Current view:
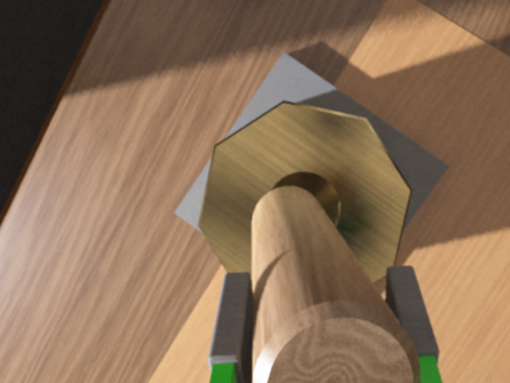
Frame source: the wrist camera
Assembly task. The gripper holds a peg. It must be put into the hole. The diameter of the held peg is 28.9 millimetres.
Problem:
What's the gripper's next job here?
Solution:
Tilt the peg's back end 10° left, pivoting on its tip. Shift the peg 5.6 mm right and 2.9 mm up in the image. Then push it straight in.
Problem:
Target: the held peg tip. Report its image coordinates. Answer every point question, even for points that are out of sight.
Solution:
[287, 220]
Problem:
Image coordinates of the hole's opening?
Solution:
[303, 208]
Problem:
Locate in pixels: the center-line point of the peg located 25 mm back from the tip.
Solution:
[293, 238]
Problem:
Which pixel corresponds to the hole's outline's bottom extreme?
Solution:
[303, 245]
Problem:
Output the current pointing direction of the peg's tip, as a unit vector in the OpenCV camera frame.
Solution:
[-0.10, -0.05, 0.99]
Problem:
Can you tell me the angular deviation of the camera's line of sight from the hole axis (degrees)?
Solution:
12
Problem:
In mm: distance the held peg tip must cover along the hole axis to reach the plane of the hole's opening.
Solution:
Hard to tell from nearly end-on: probably 7 to 28 mm. A look from the side would help.
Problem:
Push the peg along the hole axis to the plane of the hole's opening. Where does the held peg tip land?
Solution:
[290, 215]
